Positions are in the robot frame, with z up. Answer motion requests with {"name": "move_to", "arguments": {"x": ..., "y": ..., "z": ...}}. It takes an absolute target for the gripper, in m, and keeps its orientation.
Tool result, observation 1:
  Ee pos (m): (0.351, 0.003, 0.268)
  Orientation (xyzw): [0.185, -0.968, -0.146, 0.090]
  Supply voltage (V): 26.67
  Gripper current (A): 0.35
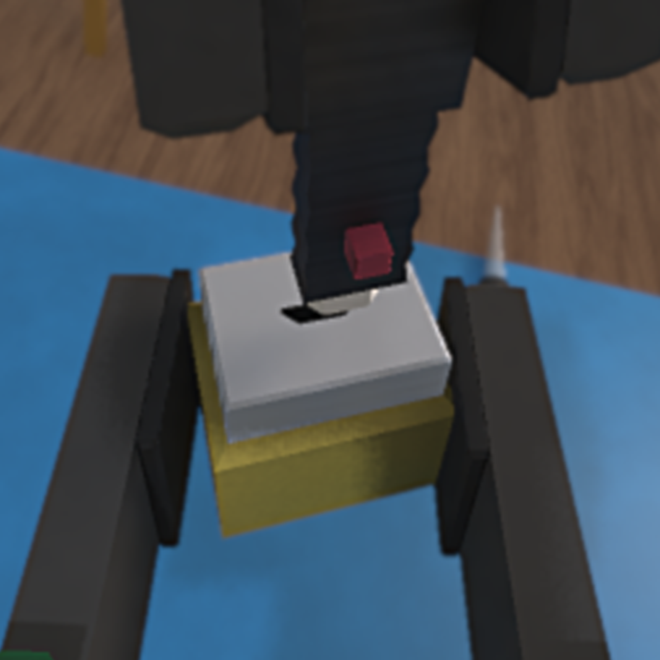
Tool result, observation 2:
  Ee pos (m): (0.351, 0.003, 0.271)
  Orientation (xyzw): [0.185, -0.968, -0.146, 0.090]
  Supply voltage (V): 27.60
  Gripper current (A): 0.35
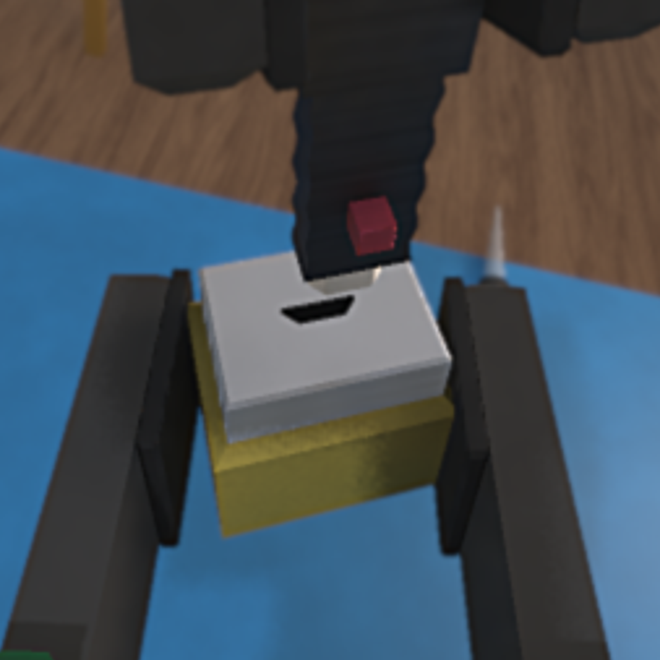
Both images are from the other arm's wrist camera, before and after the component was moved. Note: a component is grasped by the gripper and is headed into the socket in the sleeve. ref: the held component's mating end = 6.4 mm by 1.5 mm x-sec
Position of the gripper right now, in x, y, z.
(0.351, 0.003, 0.271)
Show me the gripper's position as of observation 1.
(0.351, 0.003, 0.268)
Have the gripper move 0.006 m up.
{"name": "move_to", "arguments": {"x": 0.351, "y": 0.003, "z": 0.277}}
